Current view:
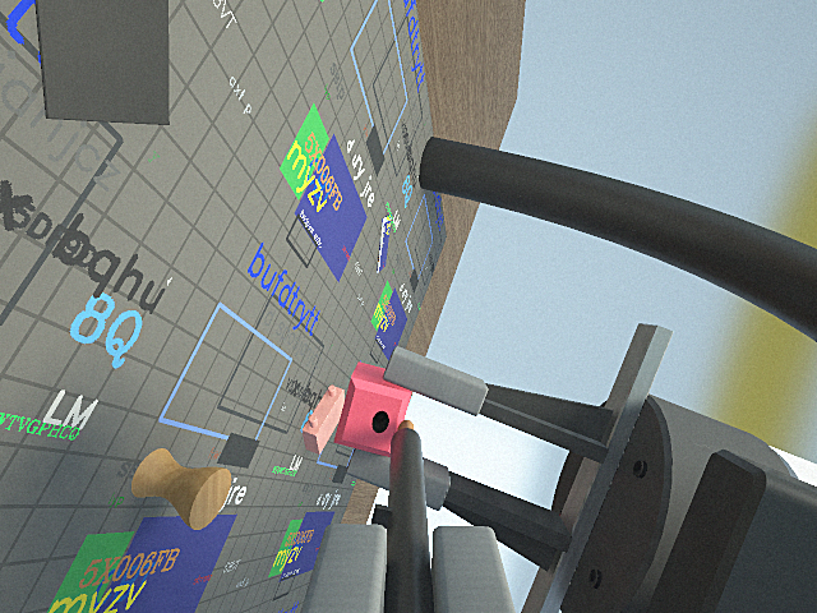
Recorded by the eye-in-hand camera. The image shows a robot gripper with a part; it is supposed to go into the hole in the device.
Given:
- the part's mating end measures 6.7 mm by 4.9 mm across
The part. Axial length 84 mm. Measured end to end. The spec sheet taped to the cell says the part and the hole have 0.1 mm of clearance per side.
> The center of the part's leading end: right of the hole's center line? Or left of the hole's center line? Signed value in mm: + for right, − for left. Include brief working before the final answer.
Tip at (405, 429), hole at (380, 422)
Gap along the axis ≈ 0.3 mm
Pushed straight in, it lands at (405, 429)
Its miss has a component of 25.3 px right
Scale that way ≈ 3.3 px/mm
Offset = 25.3 / 3.3 = 7.7 mm
Final answer: 7.7
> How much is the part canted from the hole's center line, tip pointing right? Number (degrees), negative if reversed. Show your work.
Tip at (405, 429)
50 mm back along its center line: (407, 513)
If it were straight, that would be at (411, 501)
The difference has a component of 3.9 px left
At about 4.97 px/mm, that's 3.9 / 4.97 = 0.8 mm
Its back end leans asin(0.8 / 50) = 1° that way, so its tip points right
Final answer: 1
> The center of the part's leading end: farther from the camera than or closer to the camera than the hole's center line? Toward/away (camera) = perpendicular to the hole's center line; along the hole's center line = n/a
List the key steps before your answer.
Tip at (405, 429), hole at (380, 422)
Gap along the axis ≈ 0.3 mm
Pushed straight in, it lands at (405, 429)
Its miss has a component of 7.1 px farther from the camera
Scale that way ≈ 3.26 px/mm
Offset = 7.1 / 3.26 = 2.2 mm
Final answer: Farther
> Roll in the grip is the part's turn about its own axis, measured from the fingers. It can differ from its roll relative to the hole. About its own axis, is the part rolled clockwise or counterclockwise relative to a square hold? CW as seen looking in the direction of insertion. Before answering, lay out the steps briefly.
Across its tip, its midline runs from (398, 427) to (413, 431)
Square in the fingers, that would run from (397, 429) to (413, 429)
So it's rolled about 14° clockwise
Final answer: Clockwise
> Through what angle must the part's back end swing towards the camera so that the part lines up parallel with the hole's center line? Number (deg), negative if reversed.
3
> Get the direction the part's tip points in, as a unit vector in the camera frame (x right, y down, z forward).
[-0.01, -0.09, 1.00]
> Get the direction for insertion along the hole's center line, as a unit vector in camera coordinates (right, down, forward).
[-0.03, -0.04, 1.00]
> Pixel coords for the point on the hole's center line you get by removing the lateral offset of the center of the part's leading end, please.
(380, 422)
